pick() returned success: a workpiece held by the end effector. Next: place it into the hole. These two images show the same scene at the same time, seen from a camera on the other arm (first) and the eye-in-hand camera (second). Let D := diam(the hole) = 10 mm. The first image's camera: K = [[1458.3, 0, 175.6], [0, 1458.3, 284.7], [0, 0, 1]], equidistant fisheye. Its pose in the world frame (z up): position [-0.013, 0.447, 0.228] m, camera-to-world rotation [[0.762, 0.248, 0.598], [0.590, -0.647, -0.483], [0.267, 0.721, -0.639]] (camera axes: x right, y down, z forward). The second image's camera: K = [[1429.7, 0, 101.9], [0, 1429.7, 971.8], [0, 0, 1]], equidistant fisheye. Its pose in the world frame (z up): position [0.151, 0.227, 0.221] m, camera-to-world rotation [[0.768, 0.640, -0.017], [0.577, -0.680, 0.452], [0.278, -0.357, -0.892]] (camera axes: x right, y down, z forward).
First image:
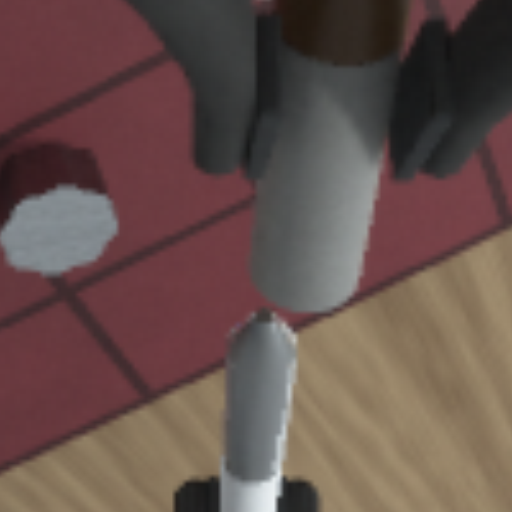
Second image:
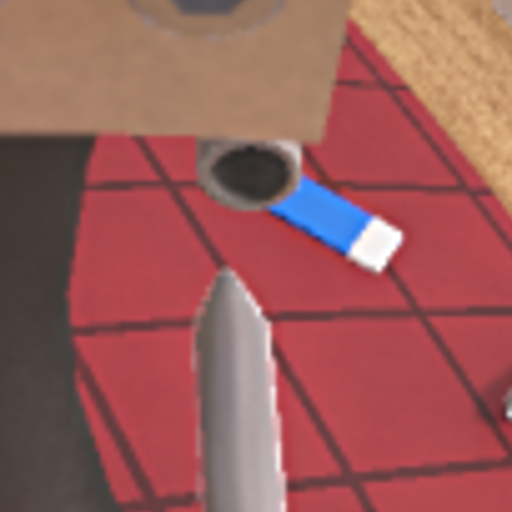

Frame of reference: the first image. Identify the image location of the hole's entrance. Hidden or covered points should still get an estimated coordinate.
[304, 269]

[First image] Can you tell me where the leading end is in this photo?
[265, 315]

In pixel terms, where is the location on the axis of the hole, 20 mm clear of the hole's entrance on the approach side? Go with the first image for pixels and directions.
[289, 363]

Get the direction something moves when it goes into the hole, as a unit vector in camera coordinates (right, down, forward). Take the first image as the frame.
[0.02, -0.59, -0.80]

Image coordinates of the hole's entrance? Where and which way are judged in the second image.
[249, 175]

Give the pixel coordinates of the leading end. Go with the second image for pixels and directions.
[225, 274]

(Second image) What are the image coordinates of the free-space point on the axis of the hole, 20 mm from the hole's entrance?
[259, 286]

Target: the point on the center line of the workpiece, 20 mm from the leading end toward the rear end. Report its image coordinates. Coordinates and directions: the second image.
[235, 409]

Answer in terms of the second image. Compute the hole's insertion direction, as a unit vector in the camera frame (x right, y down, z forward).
[0.01, -0.96, 0.28]

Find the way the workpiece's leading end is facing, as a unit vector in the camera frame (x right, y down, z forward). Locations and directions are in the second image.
[-0.02, -0.98, 0.19]

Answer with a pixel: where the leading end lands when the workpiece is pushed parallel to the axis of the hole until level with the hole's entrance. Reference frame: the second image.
[220, 195]

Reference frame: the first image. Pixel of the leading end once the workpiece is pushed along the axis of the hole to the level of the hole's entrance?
[273, 244]

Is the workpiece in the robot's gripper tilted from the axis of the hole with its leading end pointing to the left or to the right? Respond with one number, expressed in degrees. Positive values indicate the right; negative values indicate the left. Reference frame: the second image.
-0.8

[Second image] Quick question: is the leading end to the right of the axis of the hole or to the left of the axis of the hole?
left

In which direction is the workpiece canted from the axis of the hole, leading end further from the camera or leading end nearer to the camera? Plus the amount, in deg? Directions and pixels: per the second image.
5.9 degrees nearer

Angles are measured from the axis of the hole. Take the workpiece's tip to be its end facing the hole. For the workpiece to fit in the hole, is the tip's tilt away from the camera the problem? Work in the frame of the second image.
No

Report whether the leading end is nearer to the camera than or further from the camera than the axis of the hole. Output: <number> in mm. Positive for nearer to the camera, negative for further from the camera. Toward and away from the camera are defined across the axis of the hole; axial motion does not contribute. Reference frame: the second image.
-3.2
